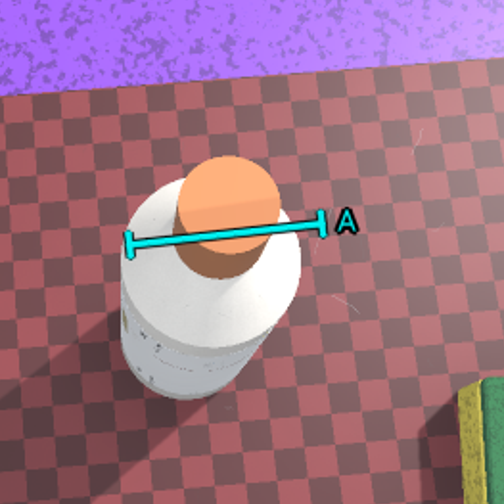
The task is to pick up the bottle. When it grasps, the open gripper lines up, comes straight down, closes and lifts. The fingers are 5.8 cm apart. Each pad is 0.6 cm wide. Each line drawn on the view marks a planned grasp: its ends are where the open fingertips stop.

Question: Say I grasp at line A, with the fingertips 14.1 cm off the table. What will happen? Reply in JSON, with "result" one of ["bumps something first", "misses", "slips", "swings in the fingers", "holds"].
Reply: {"result": "holds"}
